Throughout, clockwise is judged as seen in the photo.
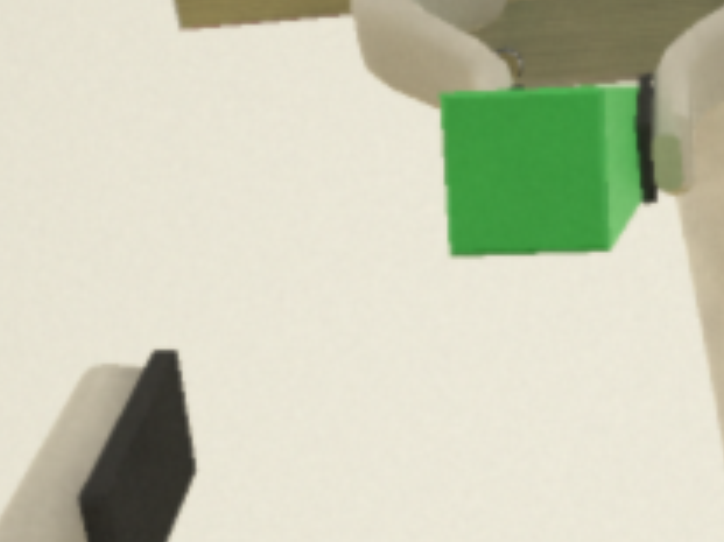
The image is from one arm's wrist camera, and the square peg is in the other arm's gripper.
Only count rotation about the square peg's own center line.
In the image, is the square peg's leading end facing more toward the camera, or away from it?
Toward

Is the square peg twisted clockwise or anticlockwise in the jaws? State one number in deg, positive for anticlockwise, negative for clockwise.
-2
